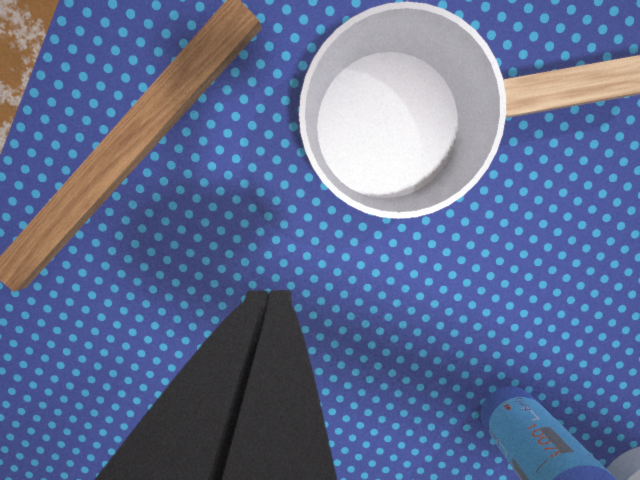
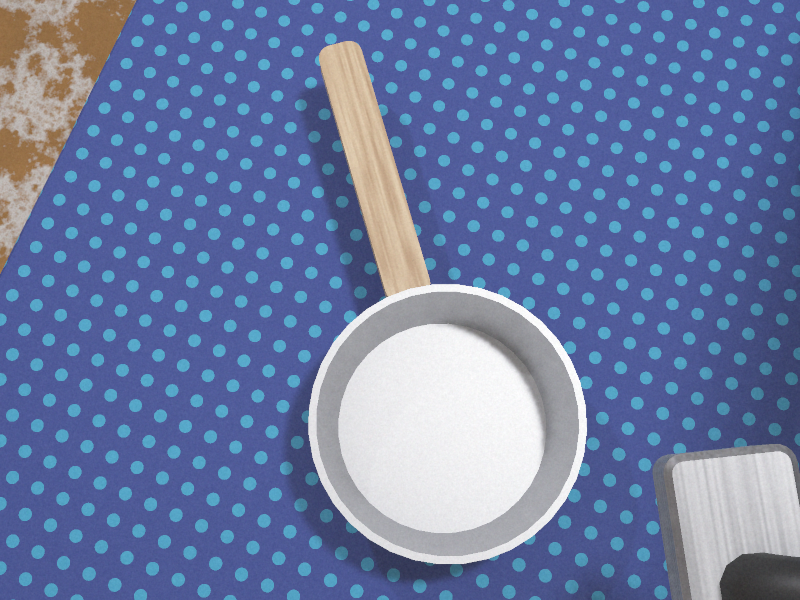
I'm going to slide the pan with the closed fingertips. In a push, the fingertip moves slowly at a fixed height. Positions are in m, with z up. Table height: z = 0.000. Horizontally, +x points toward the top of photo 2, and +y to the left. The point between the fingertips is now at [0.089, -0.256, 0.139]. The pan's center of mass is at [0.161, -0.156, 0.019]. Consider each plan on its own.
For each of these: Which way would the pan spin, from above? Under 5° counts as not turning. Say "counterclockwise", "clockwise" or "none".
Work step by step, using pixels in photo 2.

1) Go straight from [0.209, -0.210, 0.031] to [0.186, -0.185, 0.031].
Center of mass: [438, 403]
Path: [548, 303] to [498, 349]
Looking along the push, its line passes 0.001 m left of the center of mass.
That leaves almost no lever to turn it.
Answer: none

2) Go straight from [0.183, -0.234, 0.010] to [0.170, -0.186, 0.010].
Center of mass: [438, 403]
Path: [590, 361] to [497, 387]
The line of the push goes through the center of mass.
That leaves almost no lever to turn it.
Answer: none
